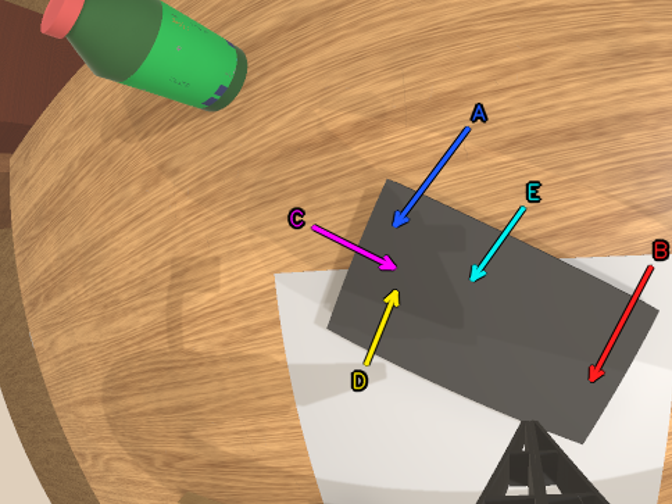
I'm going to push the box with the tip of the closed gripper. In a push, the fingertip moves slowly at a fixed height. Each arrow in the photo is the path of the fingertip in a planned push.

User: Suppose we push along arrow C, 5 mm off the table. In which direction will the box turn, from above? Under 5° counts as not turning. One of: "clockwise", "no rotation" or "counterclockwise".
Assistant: no rotation
